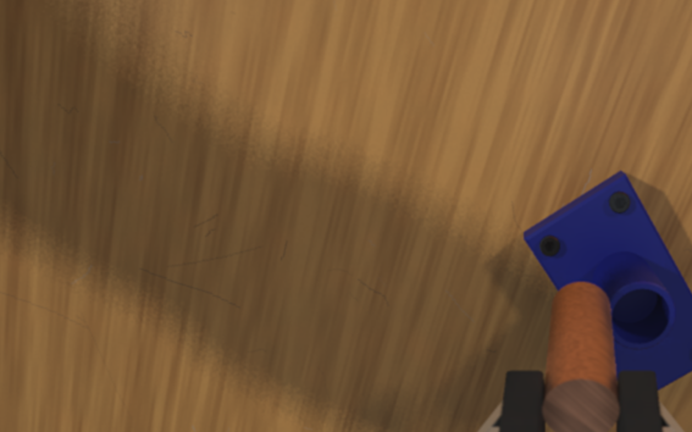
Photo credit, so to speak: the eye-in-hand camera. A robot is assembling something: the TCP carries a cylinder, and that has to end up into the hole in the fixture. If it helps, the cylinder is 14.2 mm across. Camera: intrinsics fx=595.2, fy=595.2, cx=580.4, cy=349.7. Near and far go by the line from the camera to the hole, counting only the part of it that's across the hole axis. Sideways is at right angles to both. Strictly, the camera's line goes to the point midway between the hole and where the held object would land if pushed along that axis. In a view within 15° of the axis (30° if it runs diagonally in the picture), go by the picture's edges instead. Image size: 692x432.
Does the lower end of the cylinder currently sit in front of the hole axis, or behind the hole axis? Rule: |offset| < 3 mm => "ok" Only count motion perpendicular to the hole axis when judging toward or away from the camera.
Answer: in front

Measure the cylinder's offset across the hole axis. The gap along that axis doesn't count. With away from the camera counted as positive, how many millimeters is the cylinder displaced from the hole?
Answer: -9.4 mm

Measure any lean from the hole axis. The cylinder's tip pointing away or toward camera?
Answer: toward

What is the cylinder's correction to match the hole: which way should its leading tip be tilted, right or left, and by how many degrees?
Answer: Left, 8 degrees

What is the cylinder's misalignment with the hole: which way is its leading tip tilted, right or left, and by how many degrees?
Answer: Right, 8 degrees

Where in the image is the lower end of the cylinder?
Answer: (580, 308)

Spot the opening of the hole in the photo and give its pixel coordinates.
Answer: (640, 316)

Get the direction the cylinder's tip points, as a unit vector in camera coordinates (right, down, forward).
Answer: [0.00, -0.53, 0.85]

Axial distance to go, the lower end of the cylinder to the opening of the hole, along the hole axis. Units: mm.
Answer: 4.1 mm

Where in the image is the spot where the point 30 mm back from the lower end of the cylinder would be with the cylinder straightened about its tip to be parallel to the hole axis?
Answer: (593, 358)

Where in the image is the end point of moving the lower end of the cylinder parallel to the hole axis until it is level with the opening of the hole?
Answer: (579, 303)
